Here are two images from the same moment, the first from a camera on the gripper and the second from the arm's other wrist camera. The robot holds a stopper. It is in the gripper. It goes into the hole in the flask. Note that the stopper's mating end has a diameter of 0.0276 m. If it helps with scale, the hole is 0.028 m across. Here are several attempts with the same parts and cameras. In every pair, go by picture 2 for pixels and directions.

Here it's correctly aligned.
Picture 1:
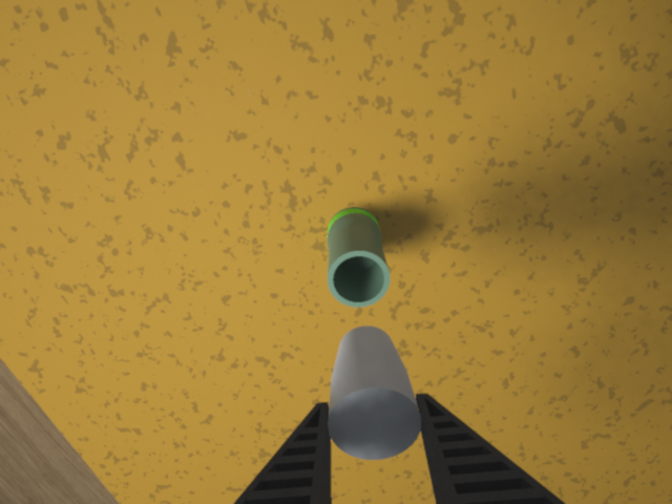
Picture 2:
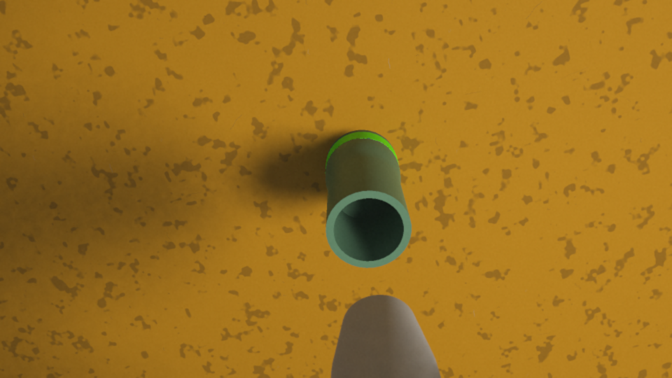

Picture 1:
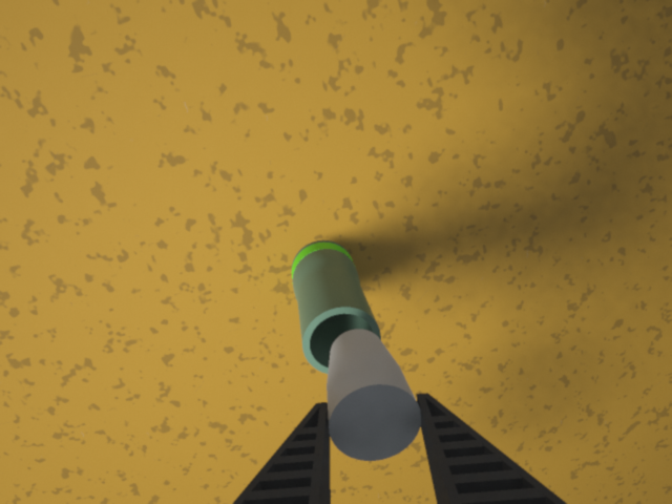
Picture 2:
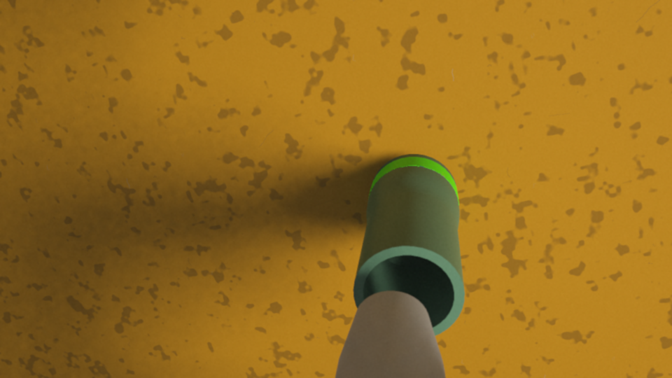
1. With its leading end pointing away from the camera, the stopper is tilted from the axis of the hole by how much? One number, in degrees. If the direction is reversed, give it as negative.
-2

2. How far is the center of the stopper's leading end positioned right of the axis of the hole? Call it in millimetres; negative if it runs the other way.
-4.2

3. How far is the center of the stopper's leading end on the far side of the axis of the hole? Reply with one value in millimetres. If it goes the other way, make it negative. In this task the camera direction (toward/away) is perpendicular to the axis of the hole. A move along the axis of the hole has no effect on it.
2.2
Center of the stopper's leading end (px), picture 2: [391, 321]
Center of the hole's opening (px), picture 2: [408, 295]
